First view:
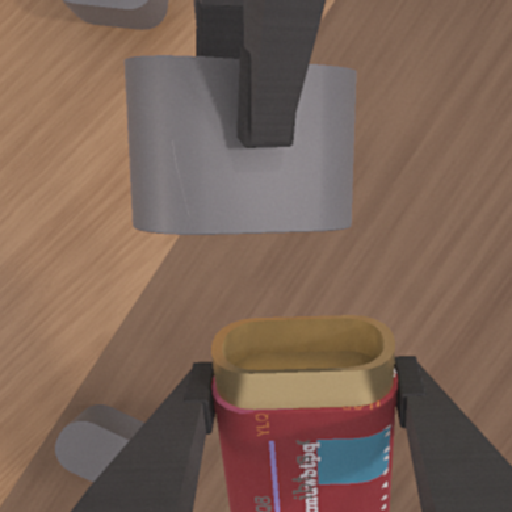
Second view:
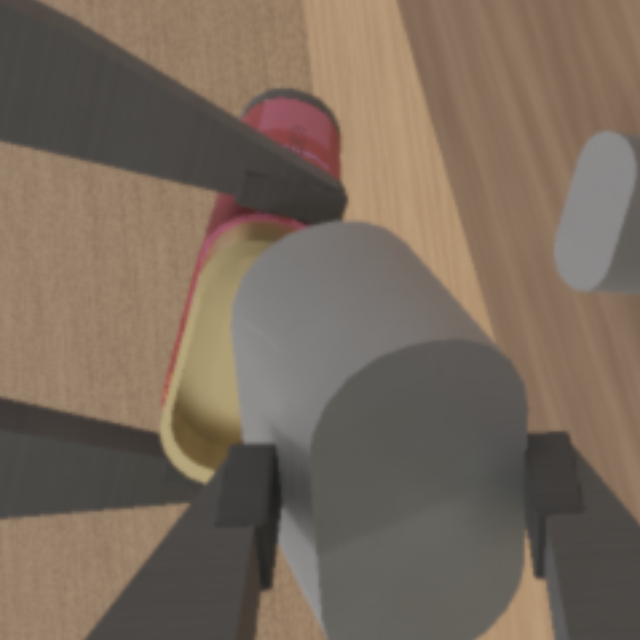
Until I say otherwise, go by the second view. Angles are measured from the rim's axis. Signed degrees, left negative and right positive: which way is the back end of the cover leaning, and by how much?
+20°
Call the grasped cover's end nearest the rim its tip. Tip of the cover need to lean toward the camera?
No
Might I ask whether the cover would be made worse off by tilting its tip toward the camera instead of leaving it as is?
Yes
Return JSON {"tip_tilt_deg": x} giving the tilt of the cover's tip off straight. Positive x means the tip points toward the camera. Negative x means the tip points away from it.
{"tip_tilt_deg": 7}
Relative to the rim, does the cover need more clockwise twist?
Yes.
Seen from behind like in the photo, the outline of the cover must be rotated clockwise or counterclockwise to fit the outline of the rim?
clockwise
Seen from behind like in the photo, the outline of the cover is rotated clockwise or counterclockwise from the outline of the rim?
counterclockwise
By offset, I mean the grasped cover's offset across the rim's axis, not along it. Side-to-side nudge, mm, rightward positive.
-14 mm
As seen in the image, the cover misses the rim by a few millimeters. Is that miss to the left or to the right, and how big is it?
To the right, 14 mm
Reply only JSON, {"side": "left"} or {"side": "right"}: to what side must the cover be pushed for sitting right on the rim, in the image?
{"side": "left"}
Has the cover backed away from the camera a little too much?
No
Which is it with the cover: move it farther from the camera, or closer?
Move it farther from the camera, 10 mm.
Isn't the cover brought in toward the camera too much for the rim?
Yes
